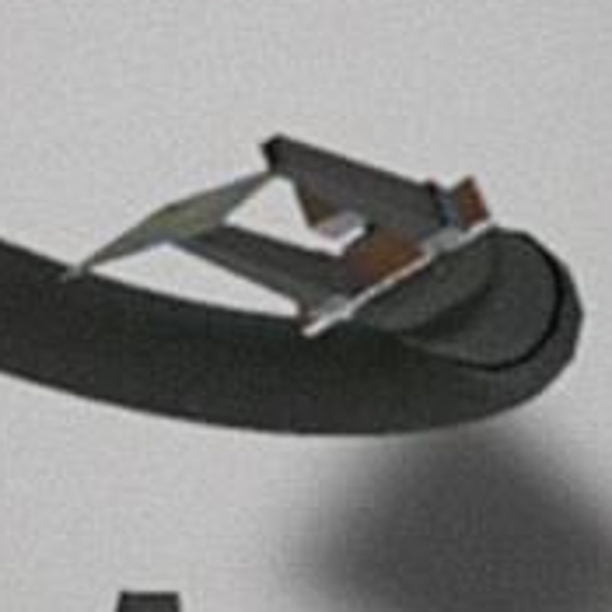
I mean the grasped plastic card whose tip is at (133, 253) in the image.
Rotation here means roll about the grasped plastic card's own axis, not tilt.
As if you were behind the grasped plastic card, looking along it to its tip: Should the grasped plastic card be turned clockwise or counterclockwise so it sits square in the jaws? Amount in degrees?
clockwise, 14 degrees
